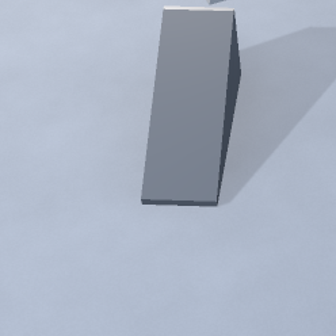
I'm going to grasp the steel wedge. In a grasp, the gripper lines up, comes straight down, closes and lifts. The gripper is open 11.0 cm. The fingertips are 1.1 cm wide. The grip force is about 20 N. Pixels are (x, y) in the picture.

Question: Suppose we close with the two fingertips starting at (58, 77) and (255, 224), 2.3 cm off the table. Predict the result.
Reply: The fingers miss it, and close on air.
